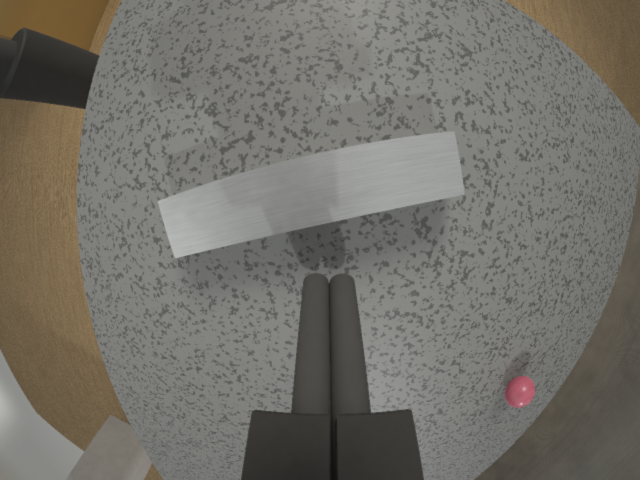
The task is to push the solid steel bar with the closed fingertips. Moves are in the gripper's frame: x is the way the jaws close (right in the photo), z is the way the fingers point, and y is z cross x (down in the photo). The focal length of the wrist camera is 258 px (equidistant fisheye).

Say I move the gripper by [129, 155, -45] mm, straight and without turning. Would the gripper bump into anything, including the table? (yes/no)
no
